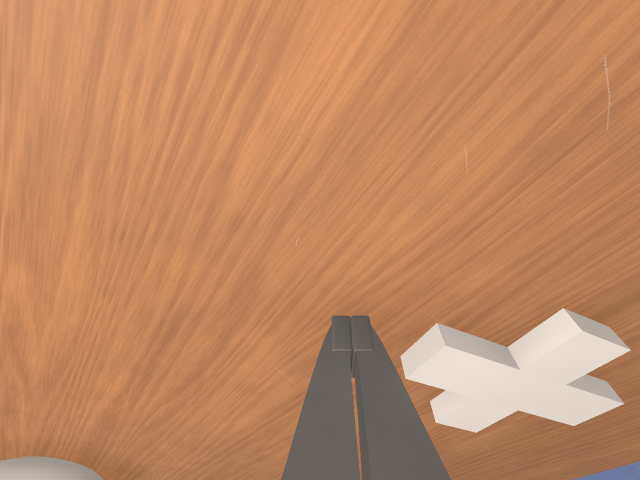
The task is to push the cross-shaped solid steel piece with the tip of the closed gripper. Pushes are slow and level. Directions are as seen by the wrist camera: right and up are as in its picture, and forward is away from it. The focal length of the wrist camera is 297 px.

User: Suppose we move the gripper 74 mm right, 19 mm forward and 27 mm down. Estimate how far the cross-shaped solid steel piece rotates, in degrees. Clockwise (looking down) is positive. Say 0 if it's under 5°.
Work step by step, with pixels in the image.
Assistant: The push goes from [349, 329] to [494, 373].
In the image, it goes mostly right.
The center of mass is at [513, 380].
The push's line passes through the center of mass.
Pushing right, through the center of mass, slides it with almost no turn.
Answer: 0

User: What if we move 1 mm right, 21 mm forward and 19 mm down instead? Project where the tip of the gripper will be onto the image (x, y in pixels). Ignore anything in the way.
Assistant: [348, 355]

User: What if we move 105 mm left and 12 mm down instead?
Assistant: [108, 356]

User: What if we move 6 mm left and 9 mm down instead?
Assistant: [336, 350]

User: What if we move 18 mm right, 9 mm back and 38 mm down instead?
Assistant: [395, 430]

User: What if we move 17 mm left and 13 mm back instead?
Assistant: [309, 340]
